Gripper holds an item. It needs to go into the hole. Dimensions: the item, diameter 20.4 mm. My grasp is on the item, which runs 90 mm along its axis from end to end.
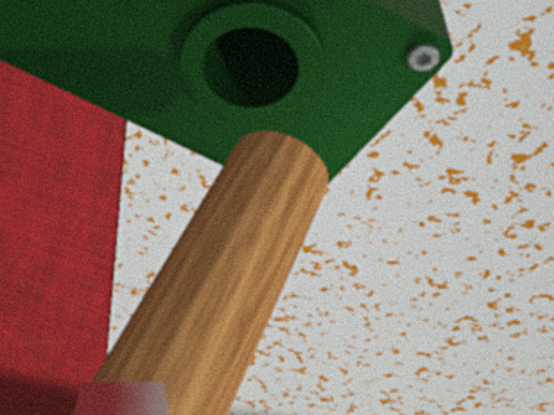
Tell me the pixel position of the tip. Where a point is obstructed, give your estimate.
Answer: (281, 163)

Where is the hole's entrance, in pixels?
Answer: (249, 69)

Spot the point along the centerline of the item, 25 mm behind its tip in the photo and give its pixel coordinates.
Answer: (235, 251)

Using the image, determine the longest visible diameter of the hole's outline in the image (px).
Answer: 97

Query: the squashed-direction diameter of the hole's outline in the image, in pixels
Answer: 80

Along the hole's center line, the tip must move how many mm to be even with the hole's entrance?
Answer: 25.4 mm

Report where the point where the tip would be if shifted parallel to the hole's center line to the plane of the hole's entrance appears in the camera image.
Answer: (287, 93)

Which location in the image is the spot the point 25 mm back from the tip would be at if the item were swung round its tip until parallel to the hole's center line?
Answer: (274, 256)

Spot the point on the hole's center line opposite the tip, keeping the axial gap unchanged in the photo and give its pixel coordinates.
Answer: (238, 137)

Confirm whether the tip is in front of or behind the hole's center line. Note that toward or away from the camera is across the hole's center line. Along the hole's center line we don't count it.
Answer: behind

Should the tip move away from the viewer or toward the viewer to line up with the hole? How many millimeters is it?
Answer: 5.8 mm toward

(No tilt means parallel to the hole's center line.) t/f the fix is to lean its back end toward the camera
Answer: true

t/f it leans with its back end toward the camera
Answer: false
